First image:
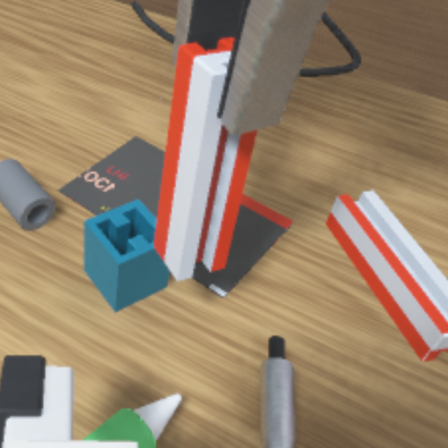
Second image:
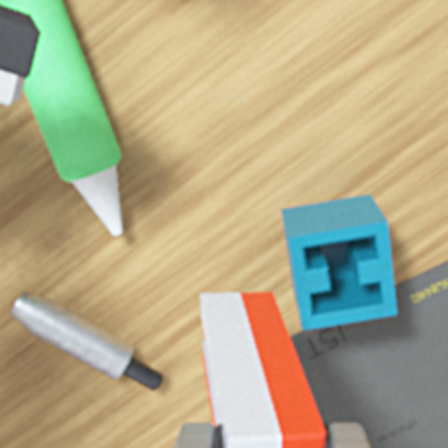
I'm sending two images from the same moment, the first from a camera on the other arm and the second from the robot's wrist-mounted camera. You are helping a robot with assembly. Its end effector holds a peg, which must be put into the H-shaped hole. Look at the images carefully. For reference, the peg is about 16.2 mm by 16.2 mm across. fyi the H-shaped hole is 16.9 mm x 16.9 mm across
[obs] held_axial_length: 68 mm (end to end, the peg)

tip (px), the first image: (188, 258)
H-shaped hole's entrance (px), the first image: (129, 229)
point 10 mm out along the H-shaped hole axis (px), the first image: (131, 209)
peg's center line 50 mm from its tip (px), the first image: (213, 119)
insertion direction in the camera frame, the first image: [-0.03, 0.72, 0.69]
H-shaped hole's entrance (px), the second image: (344, 277)
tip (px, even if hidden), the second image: (236, 325)
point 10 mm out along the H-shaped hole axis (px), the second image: (349, 290)
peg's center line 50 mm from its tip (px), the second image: (263, 428)
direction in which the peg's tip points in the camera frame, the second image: [-0.12, -0.48, 0.87]
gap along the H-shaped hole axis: 9.1 mm
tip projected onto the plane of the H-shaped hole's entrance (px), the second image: (235, 311)
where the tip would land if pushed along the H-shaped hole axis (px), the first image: (184, 276)
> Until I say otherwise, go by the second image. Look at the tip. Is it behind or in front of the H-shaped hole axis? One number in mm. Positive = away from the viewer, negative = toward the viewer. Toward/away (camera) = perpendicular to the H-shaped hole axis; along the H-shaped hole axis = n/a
2.0
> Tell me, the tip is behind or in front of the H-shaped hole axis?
behind
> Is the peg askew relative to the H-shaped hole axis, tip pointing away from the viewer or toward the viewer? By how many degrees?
toward, 3 degrees
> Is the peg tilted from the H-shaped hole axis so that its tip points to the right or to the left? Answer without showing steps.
left
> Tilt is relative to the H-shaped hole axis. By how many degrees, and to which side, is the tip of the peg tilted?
3° to the left
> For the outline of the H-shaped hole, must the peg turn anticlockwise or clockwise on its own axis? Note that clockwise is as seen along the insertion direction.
anticlockwise
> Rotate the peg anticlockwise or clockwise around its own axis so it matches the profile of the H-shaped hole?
anticlockwise
